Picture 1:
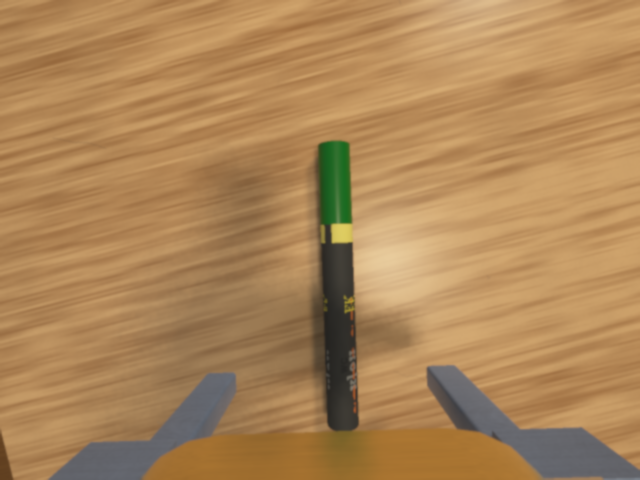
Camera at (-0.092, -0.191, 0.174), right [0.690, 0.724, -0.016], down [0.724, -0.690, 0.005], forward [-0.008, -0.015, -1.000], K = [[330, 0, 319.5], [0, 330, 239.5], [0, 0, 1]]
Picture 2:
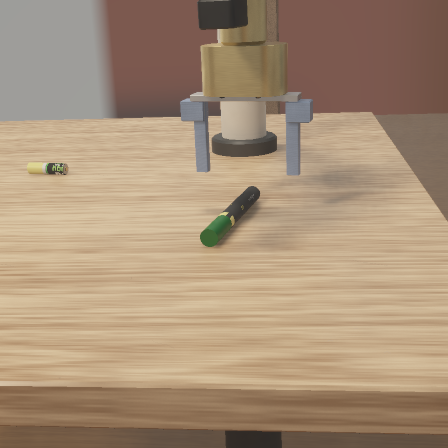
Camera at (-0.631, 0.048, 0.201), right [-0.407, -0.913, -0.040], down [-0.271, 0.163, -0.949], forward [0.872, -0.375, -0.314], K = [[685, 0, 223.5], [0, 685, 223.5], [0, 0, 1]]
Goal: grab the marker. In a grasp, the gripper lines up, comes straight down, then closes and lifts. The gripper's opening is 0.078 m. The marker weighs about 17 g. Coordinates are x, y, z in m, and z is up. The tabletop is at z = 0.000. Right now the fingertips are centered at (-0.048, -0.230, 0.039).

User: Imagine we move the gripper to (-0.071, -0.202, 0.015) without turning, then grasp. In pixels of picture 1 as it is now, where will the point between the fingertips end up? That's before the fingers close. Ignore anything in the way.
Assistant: (338, 283)

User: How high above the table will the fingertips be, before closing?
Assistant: 0.015 m

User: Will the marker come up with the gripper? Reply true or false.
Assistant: false

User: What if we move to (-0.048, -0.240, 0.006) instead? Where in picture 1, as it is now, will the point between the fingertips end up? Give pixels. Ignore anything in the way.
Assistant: (316, 365)

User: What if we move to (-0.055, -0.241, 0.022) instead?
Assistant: (302, 370)

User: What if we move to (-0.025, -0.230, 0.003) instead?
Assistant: (360, 382)

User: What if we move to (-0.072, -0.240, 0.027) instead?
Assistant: (277, 345)

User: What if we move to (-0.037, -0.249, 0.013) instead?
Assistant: (317, 400)
